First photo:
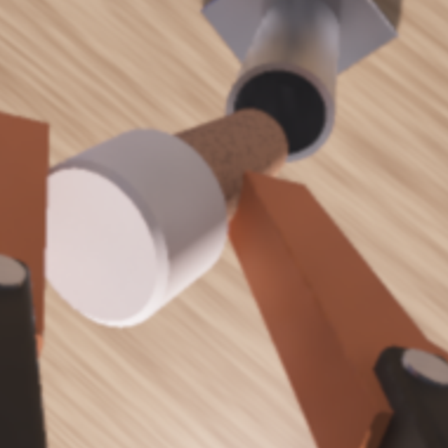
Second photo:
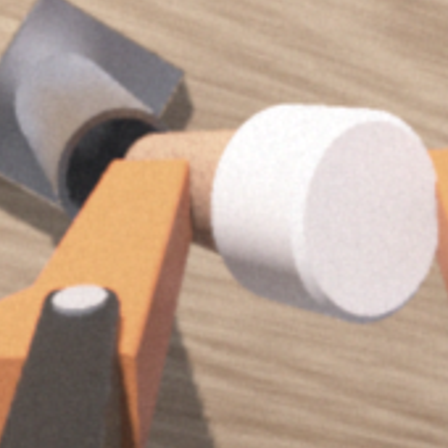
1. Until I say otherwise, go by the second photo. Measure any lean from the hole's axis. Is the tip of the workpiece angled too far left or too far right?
Too far left
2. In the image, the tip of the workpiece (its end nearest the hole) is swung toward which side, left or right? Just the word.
left
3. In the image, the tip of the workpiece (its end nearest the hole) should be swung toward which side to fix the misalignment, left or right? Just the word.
right
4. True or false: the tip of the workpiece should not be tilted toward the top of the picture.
False
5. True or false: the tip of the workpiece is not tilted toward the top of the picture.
True
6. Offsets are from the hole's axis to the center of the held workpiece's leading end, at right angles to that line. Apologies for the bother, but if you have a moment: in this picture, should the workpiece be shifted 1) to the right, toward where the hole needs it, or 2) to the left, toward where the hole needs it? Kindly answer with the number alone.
2
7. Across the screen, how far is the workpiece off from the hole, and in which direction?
2.6 mm to the right
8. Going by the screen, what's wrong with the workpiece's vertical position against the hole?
It's high
